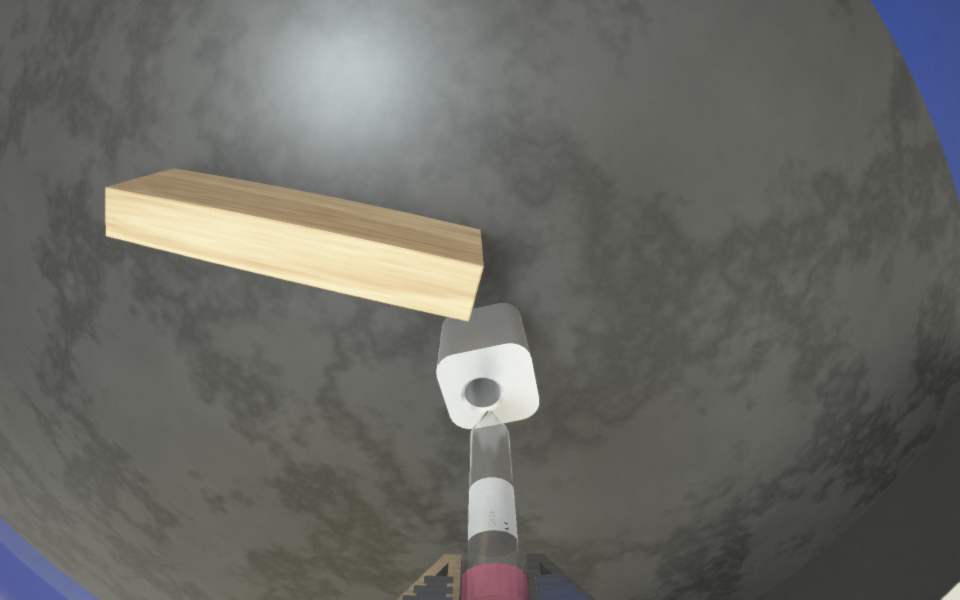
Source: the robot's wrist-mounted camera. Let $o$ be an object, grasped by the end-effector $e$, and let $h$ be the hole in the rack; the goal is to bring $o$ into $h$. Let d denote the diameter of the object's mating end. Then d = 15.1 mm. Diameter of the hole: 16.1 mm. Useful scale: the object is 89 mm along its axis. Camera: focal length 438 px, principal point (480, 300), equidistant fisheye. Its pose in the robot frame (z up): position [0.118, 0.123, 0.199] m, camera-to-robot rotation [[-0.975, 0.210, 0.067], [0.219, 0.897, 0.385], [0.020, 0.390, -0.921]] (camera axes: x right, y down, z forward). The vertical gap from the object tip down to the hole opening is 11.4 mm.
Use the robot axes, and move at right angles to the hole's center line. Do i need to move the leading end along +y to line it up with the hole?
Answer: No
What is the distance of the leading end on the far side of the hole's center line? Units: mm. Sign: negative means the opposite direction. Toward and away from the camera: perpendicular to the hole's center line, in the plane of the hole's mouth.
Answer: 1.9
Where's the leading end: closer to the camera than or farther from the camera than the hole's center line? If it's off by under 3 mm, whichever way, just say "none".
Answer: none
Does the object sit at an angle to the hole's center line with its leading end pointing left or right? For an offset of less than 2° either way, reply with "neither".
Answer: neither
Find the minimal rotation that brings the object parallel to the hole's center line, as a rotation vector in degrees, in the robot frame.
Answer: [0, -1, 0]
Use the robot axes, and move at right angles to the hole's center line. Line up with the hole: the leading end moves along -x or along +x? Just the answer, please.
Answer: +x
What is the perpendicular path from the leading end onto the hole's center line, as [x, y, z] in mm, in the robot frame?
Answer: [2.0, -2.3, 0.0]
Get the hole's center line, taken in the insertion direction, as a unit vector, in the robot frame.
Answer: [0.00, 0.00, -1.00]
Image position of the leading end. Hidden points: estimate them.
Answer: (489, 413)
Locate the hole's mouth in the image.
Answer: (482, 394)
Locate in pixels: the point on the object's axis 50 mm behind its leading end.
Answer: (491, 505)
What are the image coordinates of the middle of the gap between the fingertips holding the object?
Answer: (493, 562)
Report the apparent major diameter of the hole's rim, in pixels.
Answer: 37 px
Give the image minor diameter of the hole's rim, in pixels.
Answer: 29 px
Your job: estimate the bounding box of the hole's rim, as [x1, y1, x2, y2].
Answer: [464, 379, 501, 409]
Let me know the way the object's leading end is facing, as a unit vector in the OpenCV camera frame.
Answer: [0.00, -0.40, 0.92]
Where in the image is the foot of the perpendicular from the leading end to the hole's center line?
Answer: (483, 410)
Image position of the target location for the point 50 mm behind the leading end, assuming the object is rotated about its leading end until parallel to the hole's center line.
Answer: (494, 504)
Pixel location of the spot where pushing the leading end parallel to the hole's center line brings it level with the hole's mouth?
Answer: (488, 398)
